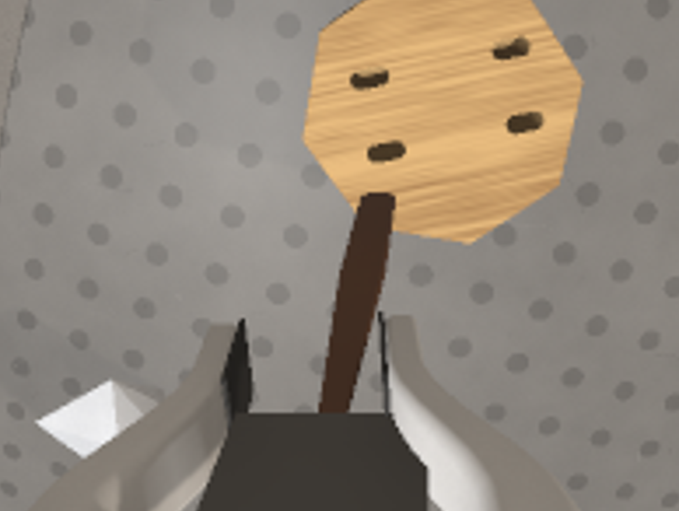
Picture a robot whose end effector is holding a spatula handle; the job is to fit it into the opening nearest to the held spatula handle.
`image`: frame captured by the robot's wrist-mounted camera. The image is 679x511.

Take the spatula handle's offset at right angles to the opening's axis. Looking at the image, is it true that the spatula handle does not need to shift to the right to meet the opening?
No

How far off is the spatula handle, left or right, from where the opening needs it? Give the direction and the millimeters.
1.9 mm left

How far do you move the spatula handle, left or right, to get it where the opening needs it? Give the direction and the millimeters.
1.9 mm right

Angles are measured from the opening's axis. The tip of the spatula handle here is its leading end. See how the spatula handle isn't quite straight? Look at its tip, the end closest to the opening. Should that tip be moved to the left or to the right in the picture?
Left

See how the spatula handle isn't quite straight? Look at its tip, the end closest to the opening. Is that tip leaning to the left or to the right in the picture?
Right
